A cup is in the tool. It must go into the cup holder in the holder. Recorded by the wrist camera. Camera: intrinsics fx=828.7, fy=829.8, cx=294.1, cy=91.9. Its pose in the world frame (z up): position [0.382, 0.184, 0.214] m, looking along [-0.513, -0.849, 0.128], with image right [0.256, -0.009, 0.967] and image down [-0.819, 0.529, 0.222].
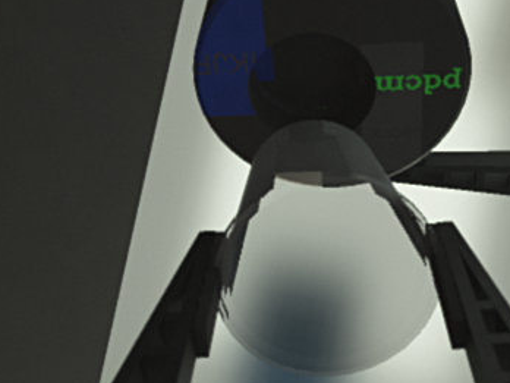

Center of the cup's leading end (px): (313, 179)
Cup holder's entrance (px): (311, 89)
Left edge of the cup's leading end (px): (249, 181)
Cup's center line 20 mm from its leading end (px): (320, 224)
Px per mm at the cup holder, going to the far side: 3.5
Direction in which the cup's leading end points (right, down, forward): [-0.04, -0.34, 0.94]
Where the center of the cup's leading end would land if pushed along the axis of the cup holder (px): (313, 109)
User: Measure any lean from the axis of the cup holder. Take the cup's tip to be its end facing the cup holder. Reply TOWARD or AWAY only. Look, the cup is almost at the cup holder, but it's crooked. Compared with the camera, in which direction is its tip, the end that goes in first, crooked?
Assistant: AWAY
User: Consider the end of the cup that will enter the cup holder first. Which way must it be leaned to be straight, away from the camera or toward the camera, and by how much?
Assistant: Toward the camera, 12°
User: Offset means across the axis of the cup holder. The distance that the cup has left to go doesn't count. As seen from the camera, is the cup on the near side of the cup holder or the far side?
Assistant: far
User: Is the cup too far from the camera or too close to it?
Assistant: Too far from the camera, by 5.8 mm.
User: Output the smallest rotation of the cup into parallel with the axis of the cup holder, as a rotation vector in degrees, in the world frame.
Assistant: [-1, 0, 13]
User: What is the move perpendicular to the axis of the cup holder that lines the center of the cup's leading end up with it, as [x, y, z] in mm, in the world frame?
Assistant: [5.4, 0.0, -2.0]
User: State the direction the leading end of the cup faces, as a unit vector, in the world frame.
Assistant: [-0.22, -0.98, 0.00]
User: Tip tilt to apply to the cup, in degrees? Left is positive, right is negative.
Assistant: -4°
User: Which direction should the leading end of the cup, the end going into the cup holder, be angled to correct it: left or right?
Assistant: right
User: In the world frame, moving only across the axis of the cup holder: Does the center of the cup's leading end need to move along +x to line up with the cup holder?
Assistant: Yes
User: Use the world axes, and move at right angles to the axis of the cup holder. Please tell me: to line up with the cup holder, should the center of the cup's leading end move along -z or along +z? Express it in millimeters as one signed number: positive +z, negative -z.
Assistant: -2.0
